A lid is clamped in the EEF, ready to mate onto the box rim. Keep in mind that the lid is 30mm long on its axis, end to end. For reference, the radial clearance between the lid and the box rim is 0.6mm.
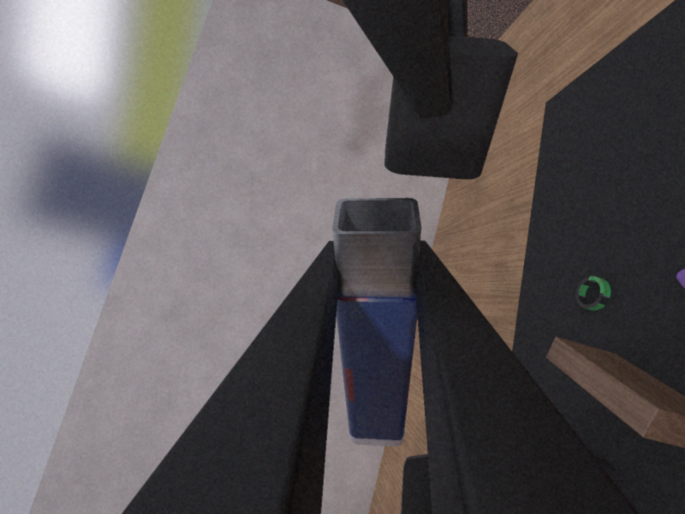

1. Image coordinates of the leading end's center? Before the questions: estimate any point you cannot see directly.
(430, 160)

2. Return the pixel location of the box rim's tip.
(376, 214)

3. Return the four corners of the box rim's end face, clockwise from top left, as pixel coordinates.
(336, 198), (417, 197), (422, 233), (331, 233)

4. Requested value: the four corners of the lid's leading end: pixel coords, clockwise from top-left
(385, 142), (471, 148), (484, 181), (384, 173)

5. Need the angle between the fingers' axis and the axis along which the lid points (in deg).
27

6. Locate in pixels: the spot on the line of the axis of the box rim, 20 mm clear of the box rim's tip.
(376, 139)

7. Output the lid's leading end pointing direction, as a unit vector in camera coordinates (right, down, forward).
[-0.02, 0.77, 0.64]

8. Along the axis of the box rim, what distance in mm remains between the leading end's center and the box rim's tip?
2.3 mm

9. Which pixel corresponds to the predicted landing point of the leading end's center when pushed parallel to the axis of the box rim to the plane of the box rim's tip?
(429, 167)

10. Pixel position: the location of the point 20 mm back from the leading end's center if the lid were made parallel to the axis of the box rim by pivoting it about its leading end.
(438, 89)

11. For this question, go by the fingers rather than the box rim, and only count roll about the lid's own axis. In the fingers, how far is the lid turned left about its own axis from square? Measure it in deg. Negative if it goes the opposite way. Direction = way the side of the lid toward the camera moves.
-16

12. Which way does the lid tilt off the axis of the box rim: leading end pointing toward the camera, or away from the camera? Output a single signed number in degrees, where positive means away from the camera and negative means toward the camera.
-2

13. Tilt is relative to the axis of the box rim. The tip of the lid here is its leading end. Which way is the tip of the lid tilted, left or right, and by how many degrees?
Left, 5 degrees

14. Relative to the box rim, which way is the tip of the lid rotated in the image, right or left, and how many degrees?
Left, 5 degrees

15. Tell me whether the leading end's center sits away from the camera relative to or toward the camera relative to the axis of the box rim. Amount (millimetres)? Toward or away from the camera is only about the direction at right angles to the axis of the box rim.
25.3 mm away

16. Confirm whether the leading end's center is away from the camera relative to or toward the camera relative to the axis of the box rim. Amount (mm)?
25.3 mm away

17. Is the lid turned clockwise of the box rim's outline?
Yes.

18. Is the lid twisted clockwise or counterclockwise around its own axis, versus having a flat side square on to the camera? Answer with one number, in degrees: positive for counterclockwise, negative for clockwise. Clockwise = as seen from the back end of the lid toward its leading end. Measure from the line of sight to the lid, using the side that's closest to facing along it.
+9
